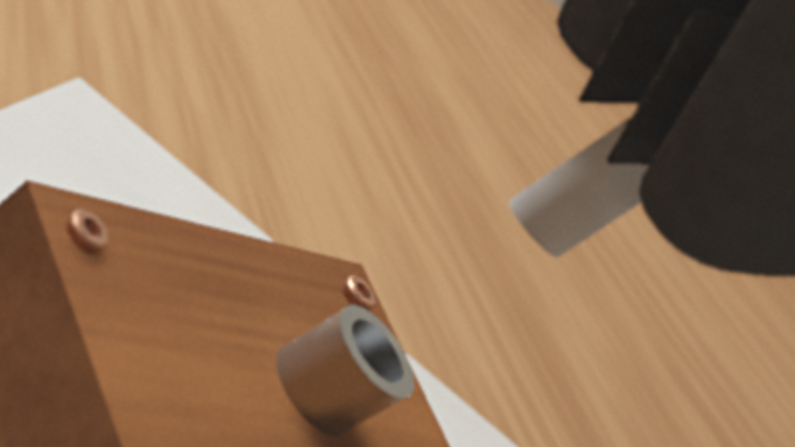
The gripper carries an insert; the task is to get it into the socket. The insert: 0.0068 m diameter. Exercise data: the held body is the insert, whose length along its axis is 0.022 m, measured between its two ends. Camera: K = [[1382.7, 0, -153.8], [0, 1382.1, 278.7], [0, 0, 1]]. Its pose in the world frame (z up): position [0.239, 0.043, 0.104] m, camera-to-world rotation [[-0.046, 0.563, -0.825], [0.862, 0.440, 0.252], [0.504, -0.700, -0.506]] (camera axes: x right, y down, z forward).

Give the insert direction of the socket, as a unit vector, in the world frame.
[-0.20, -0.10, -0.97]

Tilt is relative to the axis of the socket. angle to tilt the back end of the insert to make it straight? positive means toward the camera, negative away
+5°

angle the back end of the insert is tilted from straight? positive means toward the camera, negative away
-5°

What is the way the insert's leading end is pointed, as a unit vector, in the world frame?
[-0.11, -0.13, -0.99]

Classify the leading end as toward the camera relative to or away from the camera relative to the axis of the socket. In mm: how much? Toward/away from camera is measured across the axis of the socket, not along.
away, 2.2 mm

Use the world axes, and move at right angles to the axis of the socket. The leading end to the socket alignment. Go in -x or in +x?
+x

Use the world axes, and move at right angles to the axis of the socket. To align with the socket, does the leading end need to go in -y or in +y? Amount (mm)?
+y, 0.2 mm
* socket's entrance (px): (377, 350)
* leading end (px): (534, 228)
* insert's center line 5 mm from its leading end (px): (581, 196)
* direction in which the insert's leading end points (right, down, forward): [-0.60, 0.58, 0.55]
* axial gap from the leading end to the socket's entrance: 18.7 mm
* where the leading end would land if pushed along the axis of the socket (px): (372, 327)
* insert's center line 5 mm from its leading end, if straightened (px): (582, 198)
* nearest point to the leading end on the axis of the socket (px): (542, 252)
